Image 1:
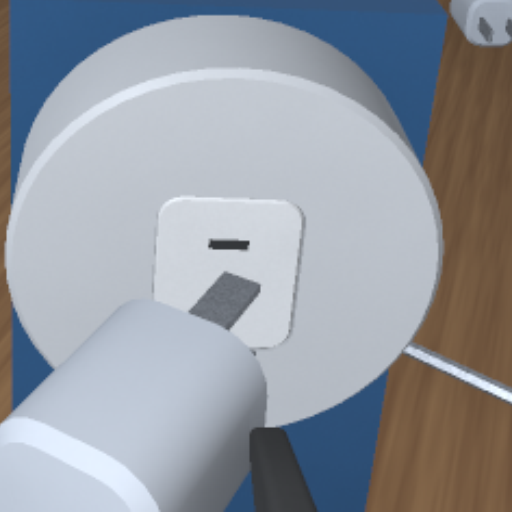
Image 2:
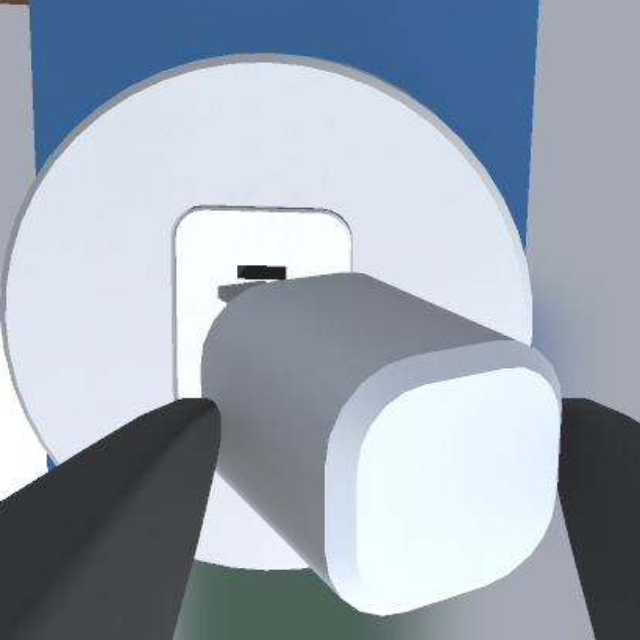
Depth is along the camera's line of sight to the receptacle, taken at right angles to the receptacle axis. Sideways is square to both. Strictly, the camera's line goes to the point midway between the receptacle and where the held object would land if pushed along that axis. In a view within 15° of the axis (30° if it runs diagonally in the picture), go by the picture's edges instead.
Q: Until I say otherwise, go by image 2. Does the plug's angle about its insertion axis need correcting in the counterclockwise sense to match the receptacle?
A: No.
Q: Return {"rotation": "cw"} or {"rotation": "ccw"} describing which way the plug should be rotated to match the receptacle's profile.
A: {"rotation": "cw"}
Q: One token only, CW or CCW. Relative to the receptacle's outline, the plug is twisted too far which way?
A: CCW
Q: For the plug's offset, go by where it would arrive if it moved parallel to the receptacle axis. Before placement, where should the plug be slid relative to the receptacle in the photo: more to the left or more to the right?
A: It should be slid more to the right.
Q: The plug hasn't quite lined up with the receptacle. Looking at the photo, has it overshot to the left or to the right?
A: It has overshot to the left.
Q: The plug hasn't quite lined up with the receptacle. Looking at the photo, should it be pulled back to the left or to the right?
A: It should be pulled back to the right.
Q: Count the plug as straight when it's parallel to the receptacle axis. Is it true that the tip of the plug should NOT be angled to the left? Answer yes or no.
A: yes
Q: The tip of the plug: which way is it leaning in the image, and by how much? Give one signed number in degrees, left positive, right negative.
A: 28°
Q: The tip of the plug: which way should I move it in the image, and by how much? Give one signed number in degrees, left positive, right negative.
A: -28°
